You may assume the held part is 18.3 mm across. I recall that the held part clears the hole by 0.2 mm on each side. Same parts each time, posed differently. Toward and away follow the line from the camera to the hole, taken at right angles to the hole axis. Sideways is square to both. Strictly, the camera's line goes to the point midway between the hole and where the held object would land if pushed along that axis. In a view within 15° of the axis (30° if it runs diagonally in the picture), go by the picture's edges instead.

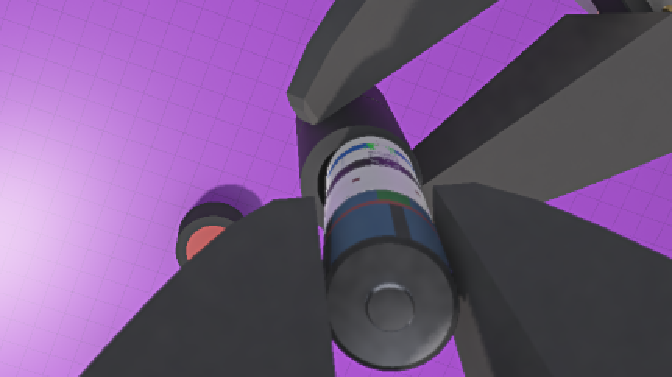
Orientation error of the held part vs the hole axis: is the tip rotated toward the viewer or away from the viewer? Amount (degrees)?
Away, 6°
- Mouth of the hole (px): (361,184)
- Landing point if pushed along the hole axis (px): (369,177)

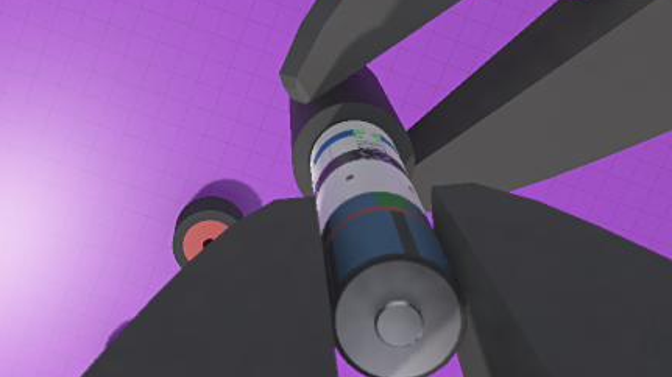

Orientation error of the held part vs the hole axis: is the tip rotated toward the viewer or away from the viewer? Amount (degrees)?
0°
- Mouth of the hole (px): (353,162)
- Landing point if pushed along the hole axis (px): (353,162)

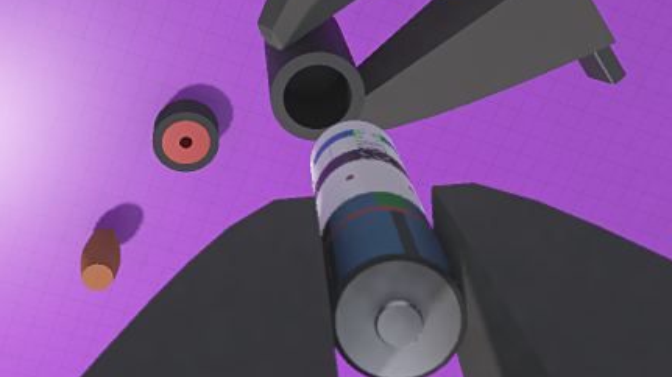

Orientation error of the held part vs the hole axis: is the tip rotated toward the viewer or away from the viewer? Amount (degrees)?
Away, 8°
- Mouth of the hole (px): (317,97)
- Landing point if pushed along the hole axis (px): (328,78)

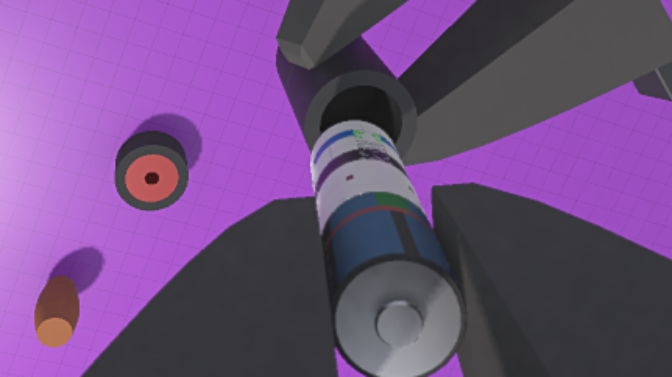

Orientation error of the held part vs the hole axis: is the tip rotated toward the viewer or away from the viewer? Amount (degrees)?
Away, 9°
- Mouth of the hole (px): (361,125)
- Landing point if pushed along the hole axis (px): (342,141)

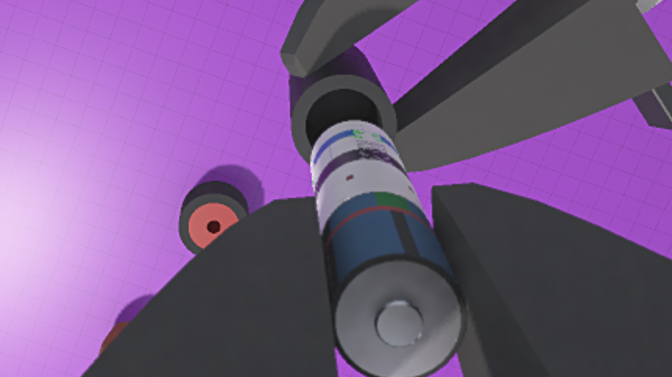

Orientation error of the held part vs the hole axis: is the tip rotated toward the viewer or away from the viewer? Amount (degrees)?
0°
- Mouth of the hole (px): (343,126)
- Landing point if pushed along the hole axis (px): (343,126)

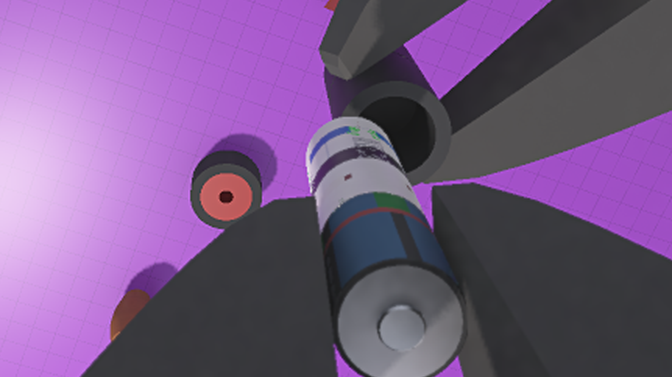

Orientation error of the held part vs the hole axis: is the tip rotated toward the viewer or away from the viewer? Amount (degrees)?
Away, 2°
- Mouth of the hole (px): (394,136)
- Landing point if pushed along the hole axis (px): (344,137)
